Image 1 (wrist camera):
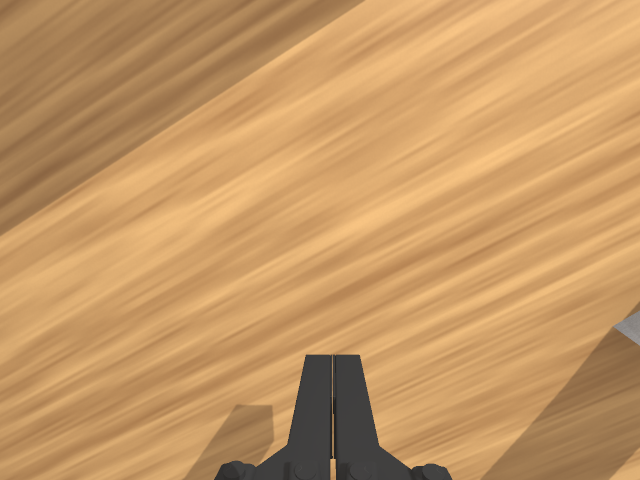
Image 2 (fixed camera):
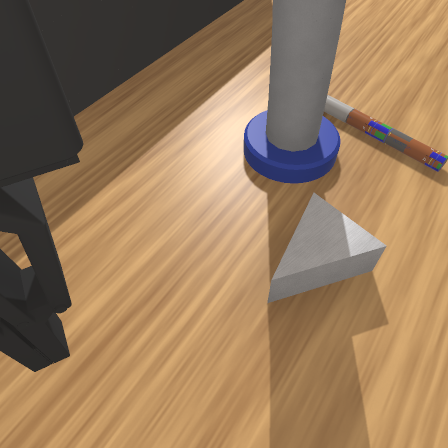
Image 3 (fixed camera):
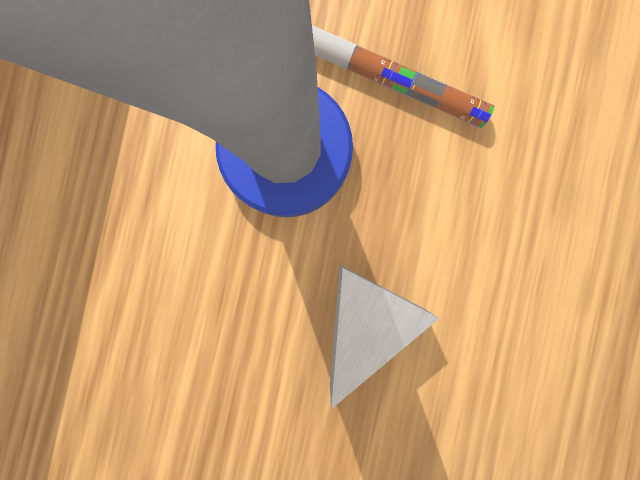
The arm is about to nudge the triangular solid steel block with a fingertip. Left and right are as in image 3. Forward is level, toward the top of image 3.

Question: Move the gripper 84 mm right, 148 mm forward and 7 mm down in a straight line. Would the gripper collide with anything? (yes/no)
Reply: no
